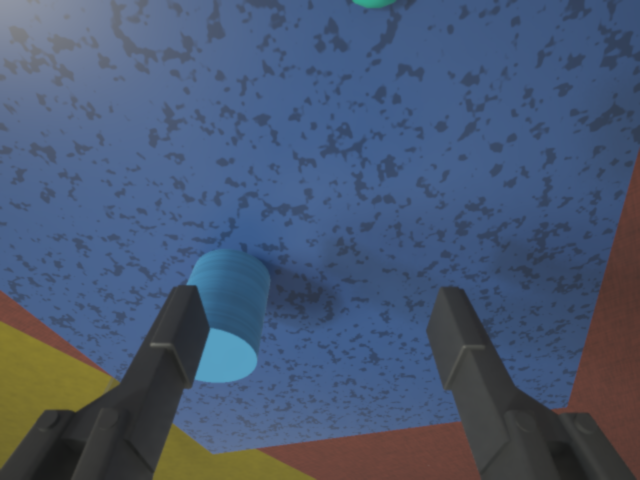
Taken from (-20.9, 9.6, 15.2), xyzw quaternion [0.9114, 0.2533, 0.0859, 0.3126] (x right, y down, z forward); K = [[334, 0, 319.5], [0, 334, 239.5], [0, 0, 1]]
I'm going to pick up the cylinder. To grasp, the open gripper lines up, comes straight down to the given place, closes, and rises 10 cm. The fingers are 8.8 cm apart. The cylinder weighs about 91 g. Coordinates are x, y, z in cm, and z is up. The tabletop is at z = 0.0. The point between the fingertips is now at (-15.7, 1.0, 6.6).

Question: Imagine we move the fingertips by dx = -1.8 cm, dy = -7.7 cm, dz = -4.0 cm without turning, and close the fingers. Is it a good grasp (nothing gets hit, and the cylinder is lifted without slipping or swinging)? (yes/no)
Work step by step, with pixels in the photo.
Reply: Open fingertips: (150, 318) and (300, 319)
Their height above the table: 2.6 cm
Way in: clear.
The fingers overlap it by 3.0 cm from their tips.
Width at the pads: 4.7 cm
Once gripped, the pads press on it head-on.
Weight: about 91 g
Center of mass: (222, 313), 0.9 cm horizontally from the middle of where it's gripped
The pads can hold that.
Answer: yes
